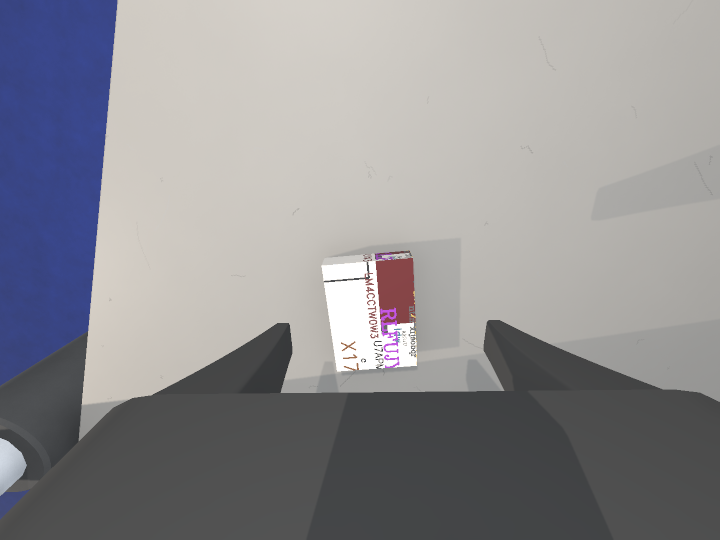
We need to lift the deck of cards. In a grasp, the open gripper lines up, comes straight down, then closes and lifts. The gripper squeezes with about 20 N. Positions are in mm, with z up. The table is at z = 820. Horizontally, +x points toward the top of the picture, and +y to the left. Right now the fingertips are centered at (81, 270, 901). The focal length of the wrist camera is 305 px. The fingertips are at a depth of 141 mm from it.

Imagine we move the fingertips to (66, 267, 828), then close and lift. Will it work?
Yes

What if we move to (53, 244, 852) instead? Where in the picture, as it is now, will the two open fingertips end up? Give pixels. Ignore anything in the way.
(350, 332) and (489, 331)

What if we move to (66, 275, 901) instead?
(281, 364) and (468, 362)

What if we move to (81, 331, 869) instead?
(195, 305) and (352, 302)

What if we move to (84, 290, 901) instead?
(246, 331) and (440, 328)

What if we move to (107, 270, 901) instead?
(286, 285) and (493, 282)

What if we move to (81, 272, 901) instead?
(286, 337) and (480, 334)

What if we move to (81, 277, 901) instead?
(274, 337) and (467, 335)

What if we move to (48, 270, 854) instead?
(311, 341) and (450, 339)
